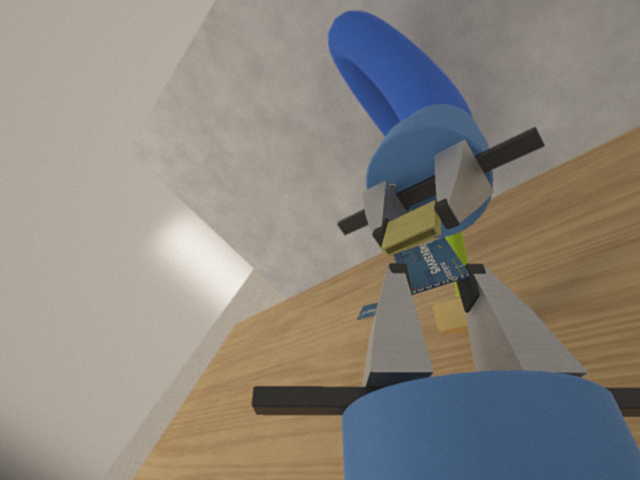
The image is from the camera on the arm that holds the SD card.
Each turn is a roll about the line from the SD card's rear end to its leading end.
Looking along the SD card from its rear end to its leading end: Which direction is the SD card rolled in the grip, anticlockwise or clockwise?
anticlockwise
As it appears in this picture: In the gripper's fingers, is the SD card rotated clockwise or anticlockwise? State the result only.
anticlockwise
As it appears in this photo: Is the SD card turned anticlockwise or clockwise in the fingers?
anticlockwise
